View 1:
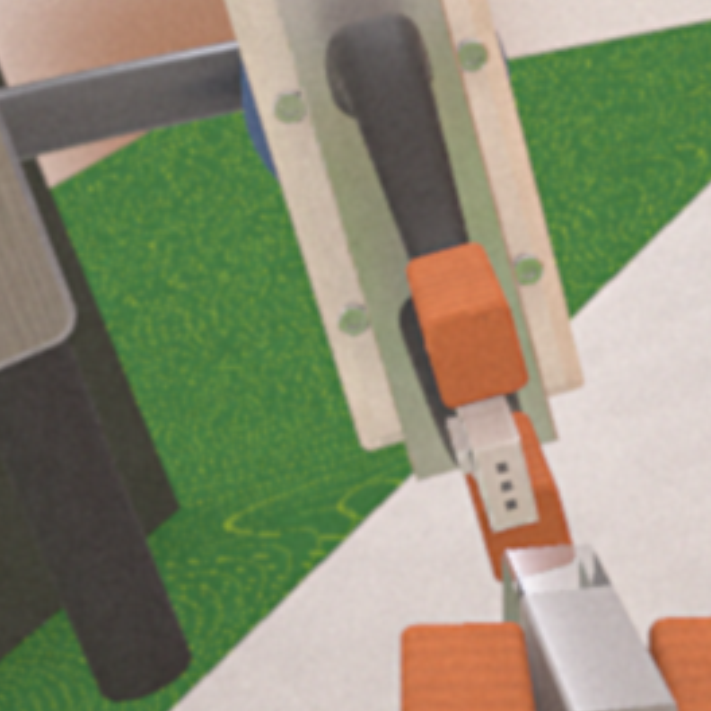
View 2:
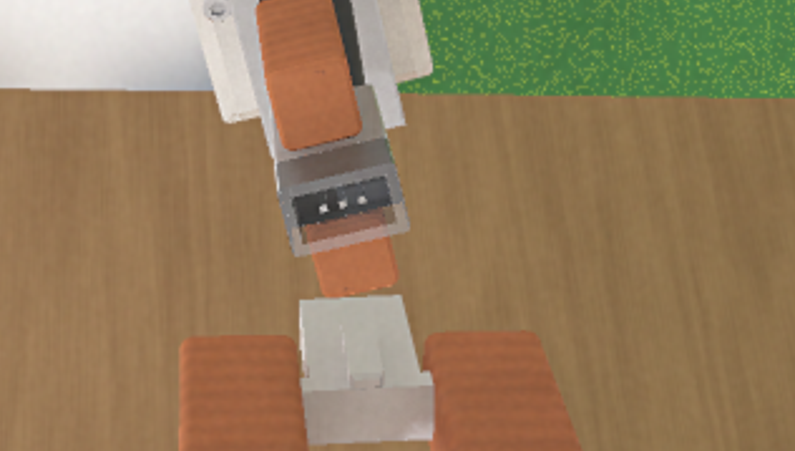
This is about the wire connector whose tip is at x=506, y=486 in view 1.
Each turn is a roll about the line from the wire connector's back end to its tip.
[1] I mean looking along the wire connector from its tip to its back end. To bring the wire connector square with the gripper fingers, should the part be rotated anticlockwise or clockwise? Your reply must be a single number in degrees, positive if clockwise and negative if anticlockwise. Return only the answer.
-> -2

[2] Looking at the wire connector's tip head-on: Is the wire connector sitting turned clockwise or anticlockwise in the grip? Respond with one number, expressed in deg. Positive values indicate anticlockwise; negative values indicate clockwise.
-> -2

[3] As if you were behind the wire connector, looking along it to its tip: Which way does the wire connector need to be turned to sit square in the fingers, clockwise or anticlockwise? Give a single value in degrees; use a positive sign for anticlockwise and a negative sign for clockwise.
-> -2
